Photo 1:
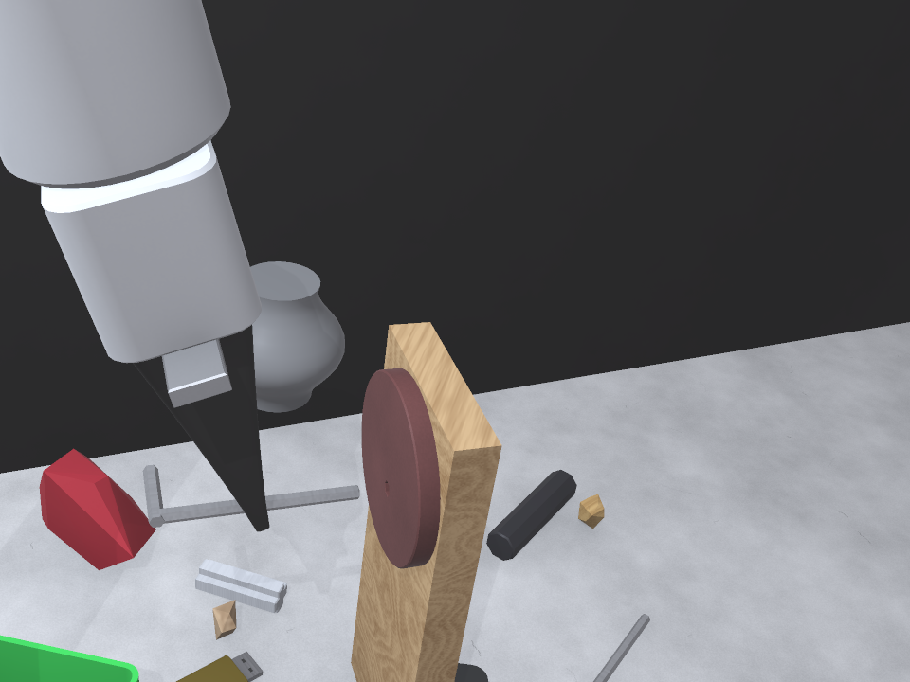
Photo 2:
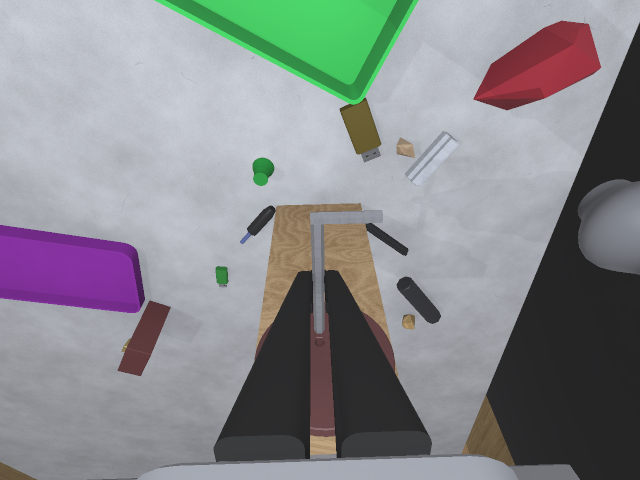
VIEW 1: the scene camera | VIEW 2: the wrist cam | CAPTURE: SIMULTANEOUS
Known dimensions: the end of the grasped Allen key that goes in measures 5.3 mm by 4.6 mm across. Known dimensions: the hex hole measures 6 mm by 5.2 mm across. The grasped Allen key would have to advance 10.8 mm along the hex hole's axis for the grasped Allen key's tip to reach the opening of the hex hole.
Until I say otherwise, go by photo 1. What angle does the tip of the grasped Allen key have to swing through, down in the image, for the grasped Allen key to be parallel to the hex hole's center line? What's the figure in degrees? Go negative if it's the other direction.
0
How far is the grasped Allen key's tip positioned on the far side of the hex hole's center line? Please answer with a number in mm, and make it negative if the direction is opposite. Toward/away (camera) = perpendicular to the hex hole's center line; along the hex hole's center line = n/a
-0.1
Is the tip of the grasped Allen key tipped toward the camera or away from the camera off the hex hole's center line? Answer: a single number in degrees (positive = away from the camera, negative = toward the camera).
0
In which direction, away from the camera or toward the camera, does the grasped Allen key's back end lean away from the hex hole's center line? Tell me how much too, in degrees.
0 deg
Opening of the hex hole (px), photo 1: (387, 488)
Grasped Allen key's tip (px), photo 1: (358, 491)
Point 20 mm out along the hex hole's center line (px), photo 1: (333, 495)
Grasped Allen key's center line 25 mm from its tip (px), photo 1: (289, 500)
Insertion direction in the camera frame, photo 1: [0.94, -0.07, 0.33]
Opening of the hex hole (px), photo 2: (319, 342)
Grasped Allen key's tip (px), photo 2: (319, 330)
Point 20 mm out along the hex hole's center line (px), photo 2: (319, 318)
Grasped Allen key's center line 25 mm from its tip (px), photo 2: (318, 297)
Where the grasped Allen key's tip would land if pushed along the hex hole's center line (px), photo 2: (319, 342)
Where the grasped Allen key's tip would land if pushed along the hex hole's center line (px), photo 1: (387, 488)
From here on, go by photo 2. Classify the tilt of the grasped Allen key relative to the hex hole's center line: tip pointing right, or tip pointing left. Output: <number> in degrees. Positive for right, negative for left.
0
